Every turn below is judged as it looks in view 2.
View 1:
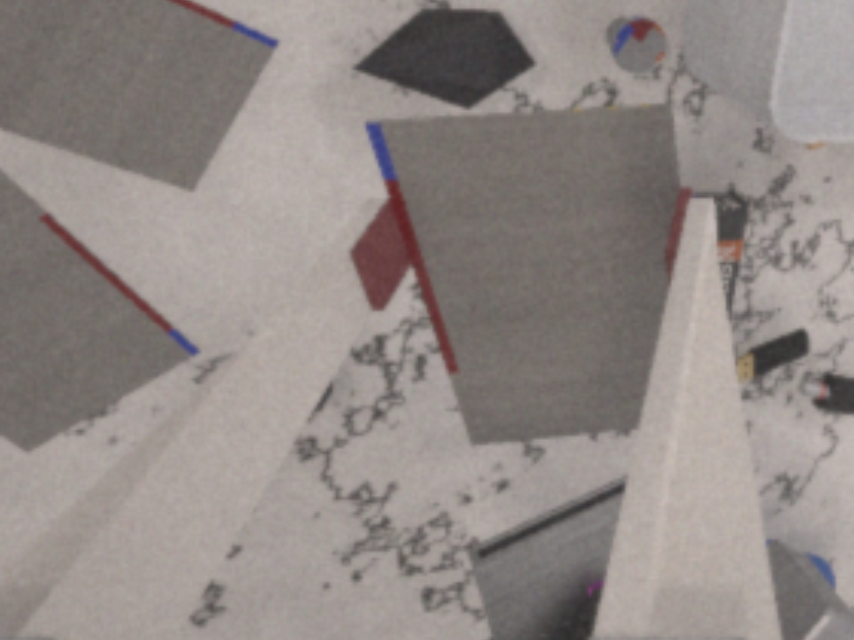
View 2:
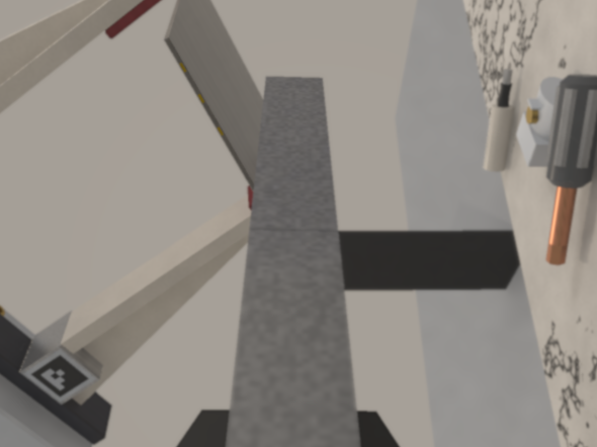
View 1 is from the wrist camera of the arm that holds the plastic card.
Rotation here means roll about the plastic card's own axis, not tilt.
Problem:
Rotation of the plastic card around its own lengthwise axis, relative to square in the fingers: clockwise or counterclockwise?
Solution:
Clockwise
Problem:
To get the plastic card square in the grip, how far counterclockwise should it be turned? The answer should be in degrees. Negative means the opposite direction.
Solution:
8.2
